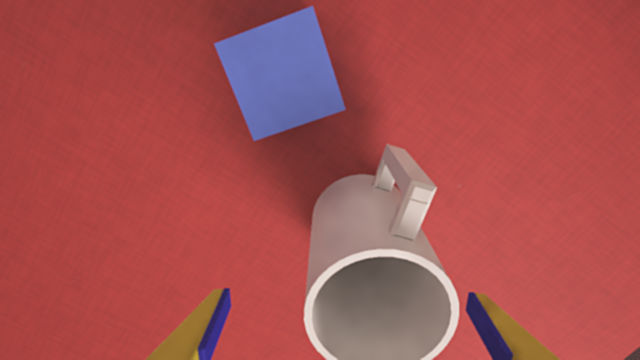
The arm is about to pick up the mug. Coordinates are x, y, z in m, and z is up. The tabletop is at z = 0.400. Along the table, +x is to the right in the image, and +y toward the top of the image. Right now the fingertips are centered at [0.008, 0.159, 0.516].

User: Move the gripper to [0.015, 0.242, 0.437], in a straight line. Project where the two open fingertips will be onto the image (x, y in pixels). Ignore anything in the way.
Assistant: [268, 77] and [445, 78]

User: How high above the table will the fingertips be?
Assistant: 0.037 m

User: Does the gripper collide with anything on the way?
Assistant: Yes
